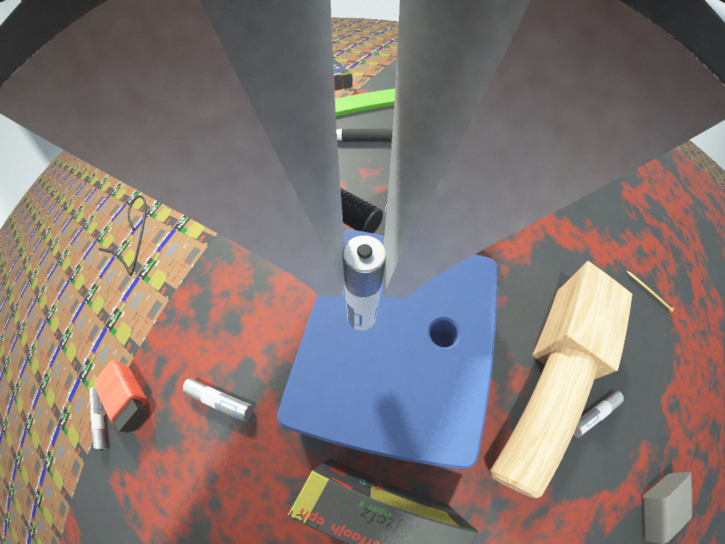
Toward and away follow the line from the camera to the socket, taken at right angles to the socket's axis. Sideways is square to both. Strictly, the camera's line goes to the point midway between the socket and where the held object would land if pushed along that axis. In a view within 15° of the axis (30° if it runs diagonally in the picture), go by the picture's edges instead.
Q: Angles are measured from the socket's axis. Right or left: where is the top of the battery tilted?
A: right

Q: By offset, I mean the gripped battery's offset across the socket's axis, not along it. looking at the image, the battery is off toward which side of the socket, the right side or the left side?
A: the left side

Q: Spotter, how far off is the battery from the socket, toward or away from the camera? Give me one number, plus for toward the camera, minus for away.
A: +14 mm

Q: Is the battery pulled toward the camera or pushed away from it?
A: pulled
